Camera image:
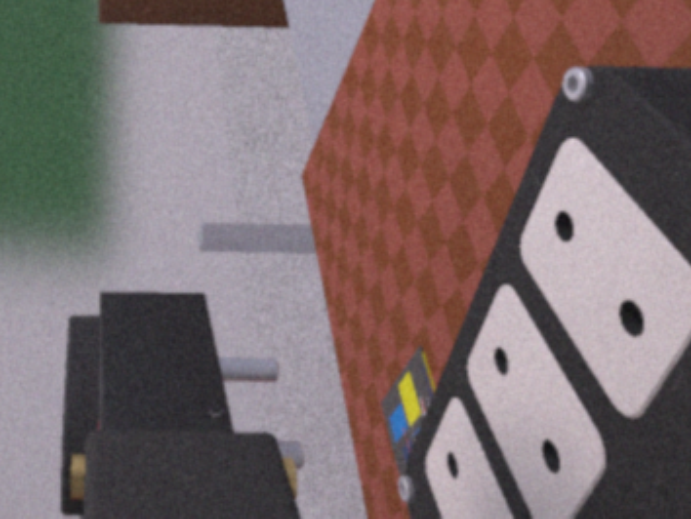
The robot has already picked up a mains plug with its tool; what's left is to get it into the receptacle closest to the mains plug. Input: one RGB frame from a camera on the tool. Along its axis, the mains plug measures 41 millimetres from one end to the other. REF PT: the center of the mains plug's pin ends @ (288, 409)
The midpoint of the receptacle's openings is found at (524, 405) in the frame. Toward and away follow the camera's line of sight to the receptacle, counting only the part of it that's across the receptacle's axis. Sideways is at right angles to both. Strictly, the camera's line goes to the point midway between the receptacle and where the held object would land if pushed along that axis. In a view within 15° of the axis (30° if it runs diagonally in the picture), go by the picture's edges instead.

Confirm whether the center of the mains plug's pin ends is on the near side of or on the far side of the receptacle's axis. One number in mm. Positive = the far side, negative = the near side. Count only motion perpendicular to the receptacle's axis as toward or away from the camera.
+1.4

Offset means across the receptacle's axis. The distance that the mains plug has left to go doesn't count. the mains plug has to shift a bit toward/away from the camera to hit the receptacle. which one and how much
toward, 1.4 mm

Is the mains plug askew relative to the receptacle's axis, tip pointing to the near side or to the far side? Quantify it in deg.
0°

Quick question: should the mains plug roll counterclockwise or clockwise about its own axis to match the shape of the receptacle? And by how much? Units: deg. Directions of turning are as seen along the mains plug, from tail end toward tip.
Clockwise, 9°

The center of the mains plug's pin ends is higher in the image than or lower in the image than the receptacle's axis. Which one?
Lower

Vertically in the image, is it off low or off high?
Low
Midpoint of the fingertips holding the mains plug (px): (147, 382)
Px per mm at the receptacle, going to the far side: 2.9
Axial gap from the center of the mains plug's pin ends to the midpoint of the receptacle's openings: 43.5 mm
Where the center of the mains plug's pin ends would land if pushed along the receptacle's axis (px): (522, 412)
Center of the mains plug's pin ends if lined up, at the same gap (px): (290, 402)
